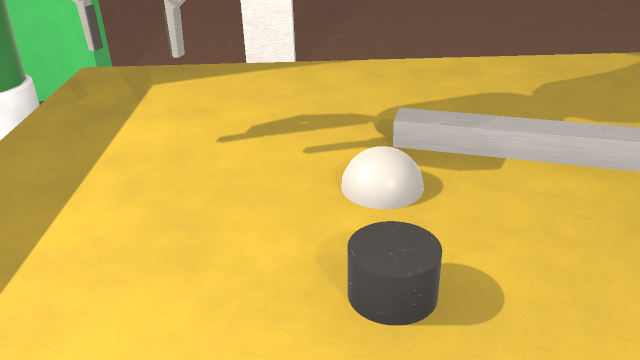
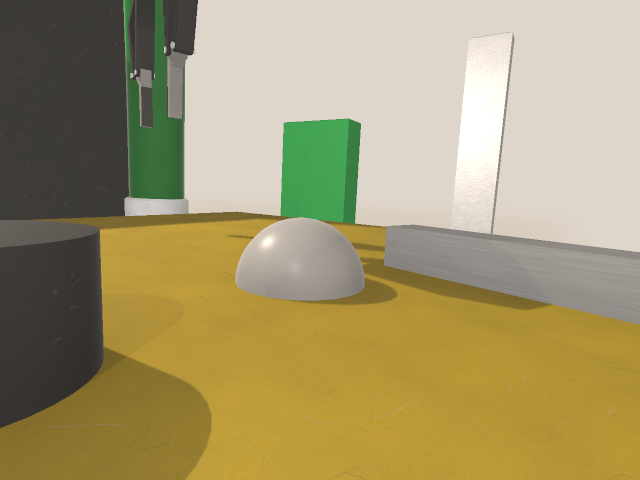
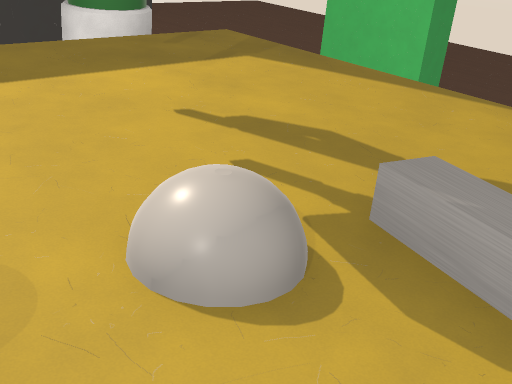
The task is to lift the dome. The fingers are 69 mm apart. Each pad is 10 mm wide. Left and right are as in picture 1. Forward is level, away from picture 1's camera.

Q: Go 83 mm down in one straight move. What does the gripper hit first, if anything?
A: Nothing
